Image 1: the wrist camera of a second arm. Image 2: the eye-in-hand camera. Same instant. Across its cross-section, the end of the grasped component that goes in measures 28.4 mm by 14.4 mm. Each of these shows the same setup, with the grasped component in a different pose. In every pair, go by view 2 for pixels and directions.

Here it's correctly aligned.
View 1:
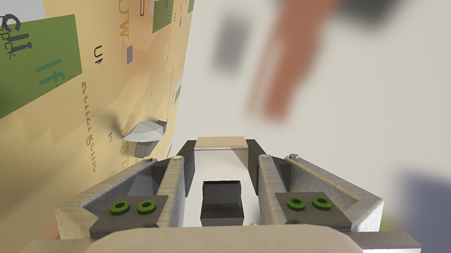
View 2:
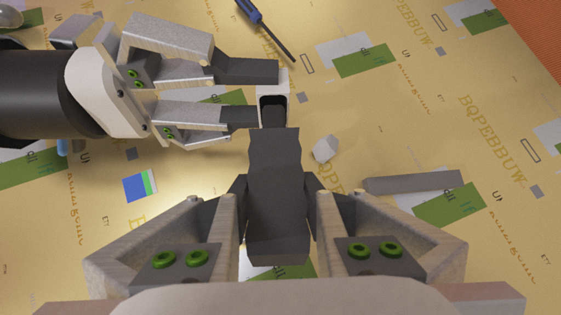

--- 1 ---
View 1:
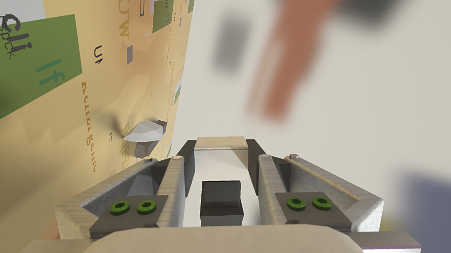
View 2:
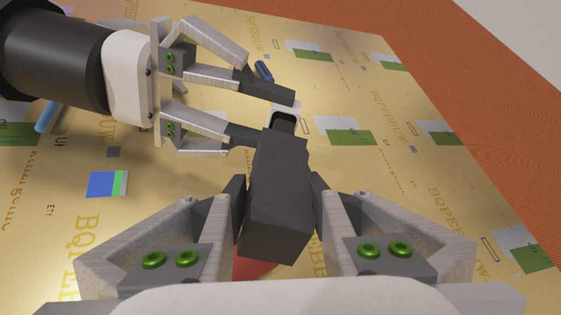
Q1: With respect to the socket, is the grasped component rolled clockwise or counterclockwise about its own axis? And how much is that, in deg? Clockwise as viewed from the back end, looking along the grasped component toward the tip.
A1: 2° clockwise

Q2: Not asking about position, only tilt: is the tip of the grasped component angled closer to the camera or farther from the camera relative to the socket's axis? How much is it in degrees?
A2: 1° closer

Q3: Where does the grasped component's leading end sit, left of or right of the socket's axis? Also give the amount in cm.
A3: 0.02 cm left

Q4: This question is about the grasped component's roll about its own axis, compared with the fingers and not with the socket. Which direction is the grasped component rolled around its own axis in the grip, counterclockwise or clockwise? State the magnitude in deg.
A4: 18° clockwise

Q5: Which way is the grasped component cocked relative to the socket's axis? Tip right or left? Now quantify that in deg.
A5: 1° left

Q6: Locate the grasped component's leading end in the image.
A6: [279, 134]

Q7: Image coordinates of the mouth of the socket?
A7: [280, 131]

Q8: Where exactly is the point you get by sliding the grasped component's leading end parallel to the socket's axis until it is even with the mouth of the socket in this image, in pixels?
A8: [279, 132]

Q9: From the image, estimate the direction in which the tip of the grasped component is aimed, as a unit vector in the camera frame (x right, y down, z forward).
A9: [0.03, -0.62, 0.79]
